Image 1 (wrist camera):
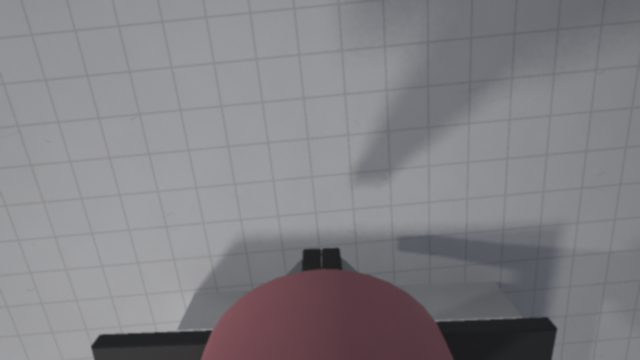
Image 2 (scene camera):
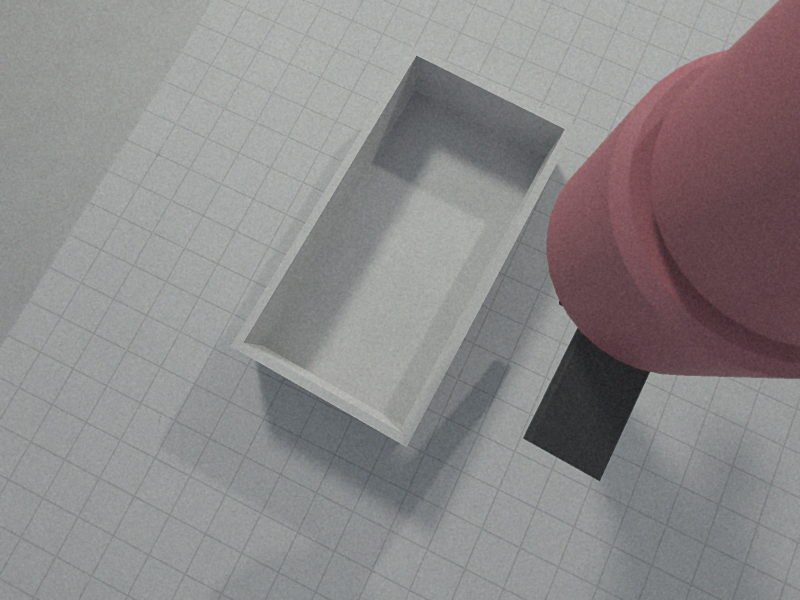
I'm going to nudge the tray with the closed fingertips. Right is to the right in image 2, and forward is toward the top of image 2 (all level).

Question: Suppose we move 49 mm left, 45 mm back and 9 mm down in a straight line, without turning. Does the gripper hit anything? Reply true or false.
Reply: false
